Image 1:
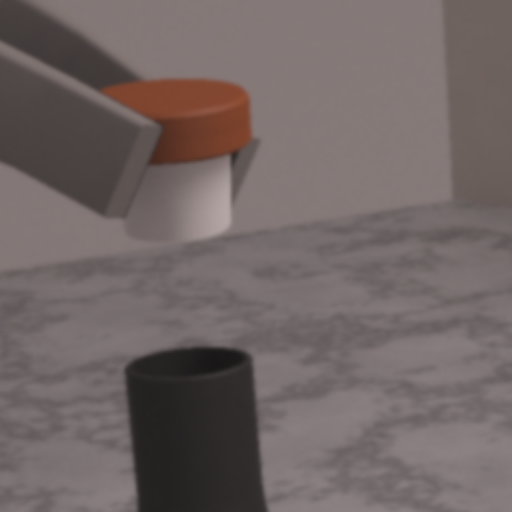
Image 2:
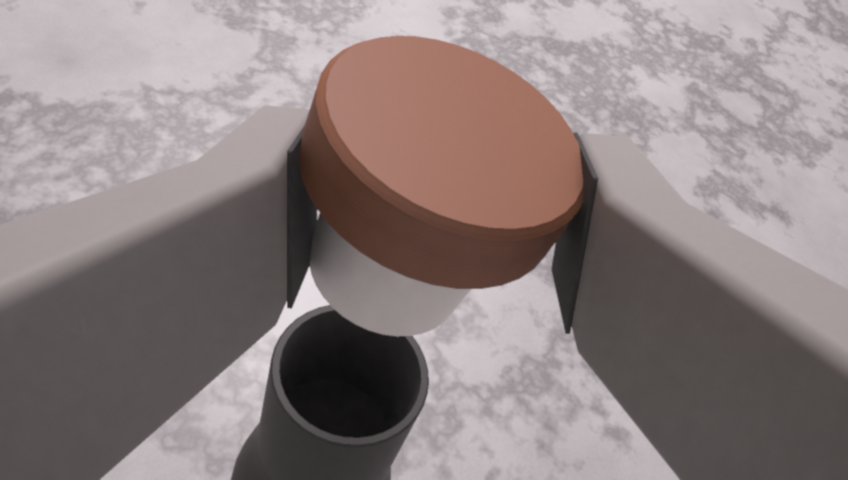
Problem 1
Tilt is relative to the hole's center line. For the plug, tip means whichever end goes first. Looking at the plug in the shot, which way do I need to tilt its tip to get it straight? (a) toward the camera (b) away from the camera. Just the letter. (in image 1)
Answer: a
